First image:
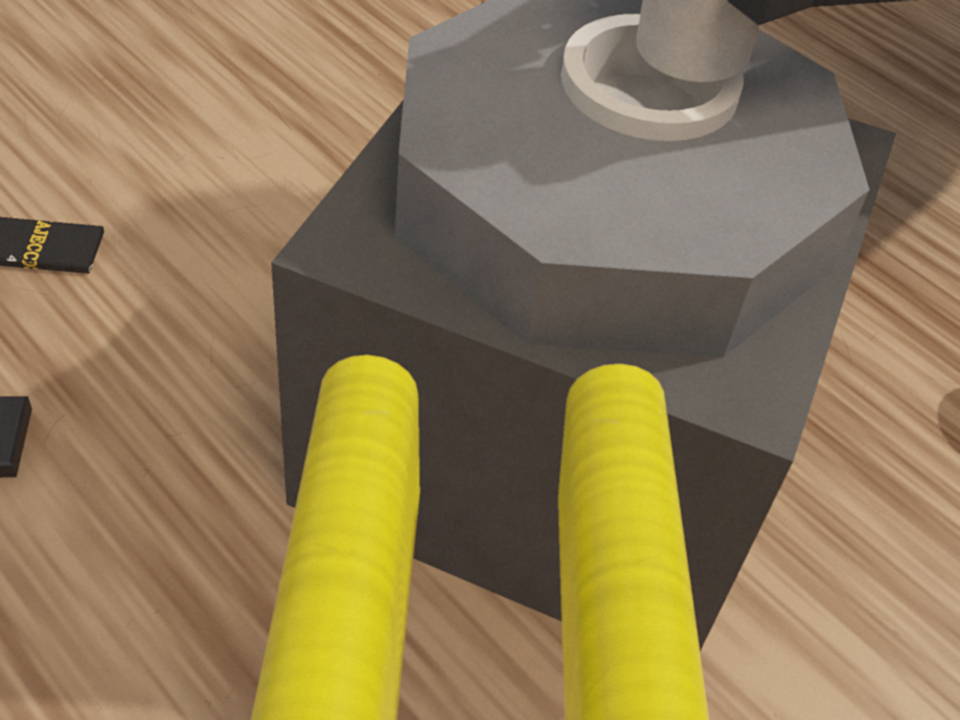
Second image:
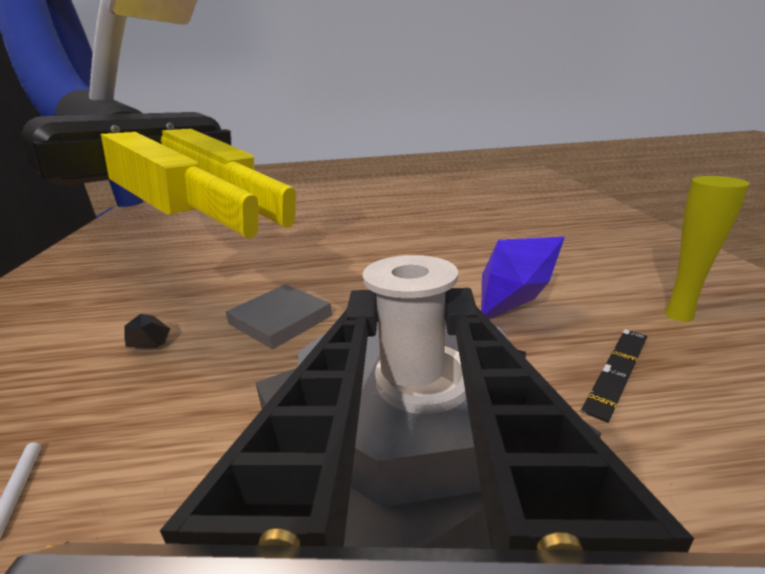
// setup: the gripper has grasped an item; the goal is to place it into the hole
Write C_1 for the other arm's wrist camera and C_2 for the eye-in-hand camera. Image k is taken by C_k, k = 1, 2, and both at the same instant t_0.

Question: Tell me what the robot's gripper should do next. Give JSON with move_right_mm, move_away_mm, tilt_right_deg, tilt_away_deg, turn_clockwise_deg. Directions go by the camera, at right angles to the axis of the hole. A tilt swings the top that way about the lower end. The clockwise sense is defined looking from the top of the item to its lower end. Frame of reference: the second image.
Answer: {"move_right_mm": 3.7, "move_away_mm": 4.9, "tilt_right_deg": 0, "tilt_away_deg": -3, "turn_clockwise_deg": 0}
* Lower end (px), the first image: [693, 45]
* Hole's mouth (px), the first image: [653, 66]
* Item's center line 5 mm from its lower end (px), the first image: [698, 22]
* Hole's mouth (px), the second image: [423, 370]
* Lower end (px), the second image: [412, 367]
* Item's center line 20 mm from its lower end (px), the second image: [411, 312]
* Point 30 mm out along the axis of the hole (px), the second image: [422, 293]
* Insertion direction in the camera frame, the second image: [0.05, 0.89, 0.45]
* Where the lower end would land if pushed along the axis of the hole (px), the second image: [412, 379]
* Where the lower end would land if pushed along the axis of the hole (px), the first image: [687, 69]
